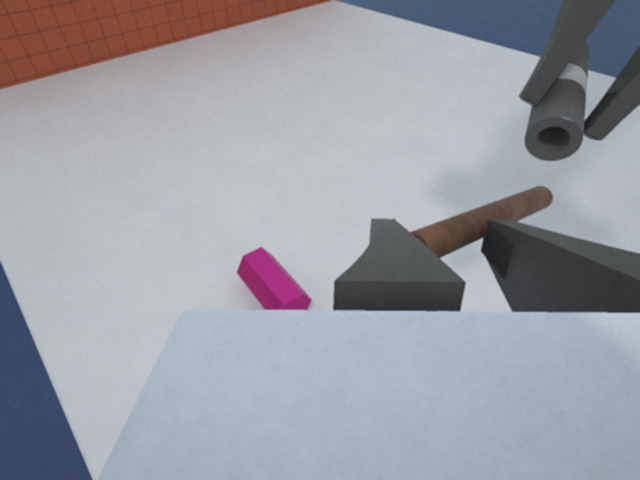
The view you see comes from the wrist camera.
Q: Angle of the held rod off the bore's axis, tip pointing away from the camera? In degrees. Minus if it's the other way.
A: 29

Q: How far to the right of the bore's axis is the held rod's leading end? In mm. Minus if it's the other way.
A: -0.9

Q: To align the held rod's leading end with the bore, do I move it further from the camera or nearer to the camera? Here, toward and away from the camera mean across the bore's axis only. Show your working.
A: Tip at (540, 197), bore at (552, 139)
Gap along the axis ≈ 11.2 mm
Pushed straight in, it lands at (543, 177)
Its miss has a component of 38.4 px further from the camera
Scale that way ≈ 2.4 px/mm
Offset = 38.4 / 2.4 = 16.0 mm
Answer: Nearer

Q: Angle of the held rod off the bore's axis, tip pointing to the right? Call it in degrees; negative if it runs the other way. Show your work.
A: Tip at (540, 197)
50 mm back along its center line: (473, 225)
If it were straight, that would be at (522, 312)
The difference has a component of 59.1 px to the left
At about 3.98 px/mm, that's 59.1 / 3.98 = 14.8 mm
Its back end leans asin(14.8 / 50) = 17° that way, so its tip points to the right
Answer: 17
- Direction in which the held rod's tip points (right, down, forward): [0.71, -0.22, 0.67]
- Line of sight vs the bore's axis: 33 degrees
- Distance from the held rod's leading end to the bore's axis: 16.0 mm
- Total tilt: 33 degrees
